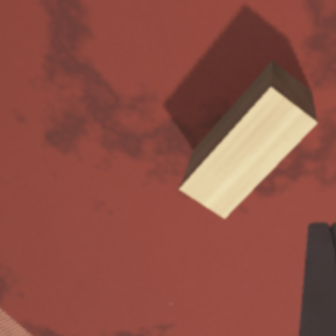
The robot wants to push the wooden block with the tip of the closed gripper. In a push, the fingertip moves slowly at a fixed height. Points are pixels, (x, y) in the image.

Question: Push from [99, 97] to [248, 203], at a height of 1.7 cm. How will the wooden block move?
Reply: It slides, and turns counterclockwise by about 55° (seen from above).
